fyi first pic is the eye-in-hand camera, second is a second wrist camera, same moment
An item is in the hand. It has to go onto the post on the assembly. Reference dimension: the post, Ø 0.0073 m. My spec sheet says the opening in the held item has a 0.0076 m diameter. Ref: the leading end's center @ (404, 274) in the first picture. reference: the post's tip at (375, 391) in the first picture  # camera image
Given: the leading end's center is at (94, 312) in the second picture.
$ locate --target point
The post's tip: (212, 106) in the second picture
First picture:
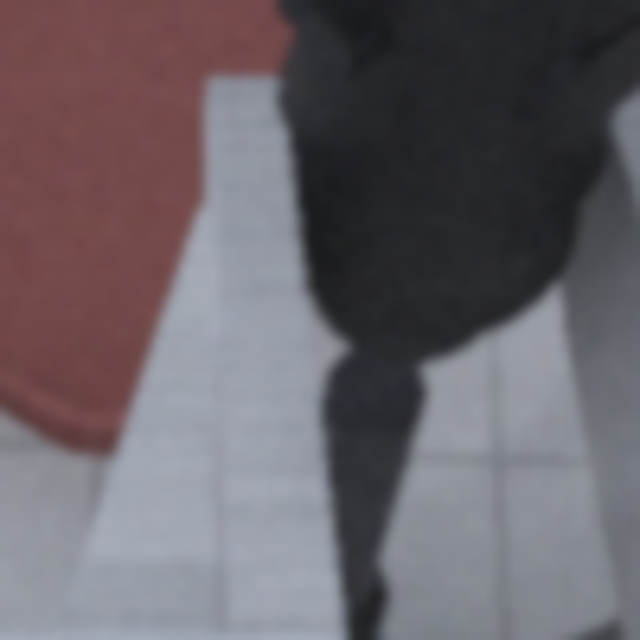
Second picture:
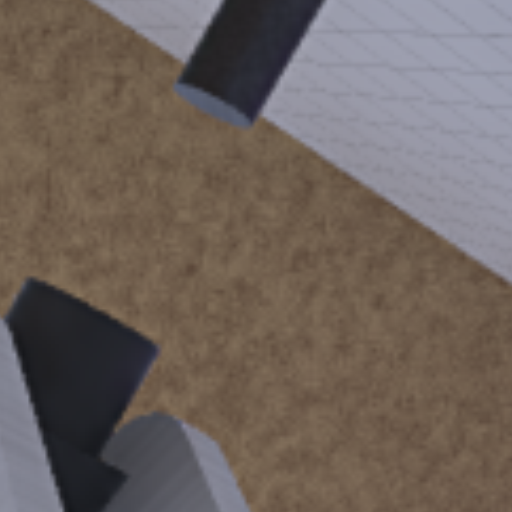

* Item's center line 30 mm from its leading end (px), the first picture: (463, 29)
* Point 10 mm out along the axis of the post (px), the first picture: (389, 334)
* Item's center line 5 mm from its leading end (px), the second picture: (64, 364)
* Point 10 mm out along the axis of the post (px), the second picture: (151, 212)
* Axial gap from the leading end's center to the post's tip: 19.4 mm
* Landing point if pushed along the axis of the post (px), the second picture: (212, 106)
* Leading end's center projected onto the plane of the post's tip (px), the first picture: (375, 391)
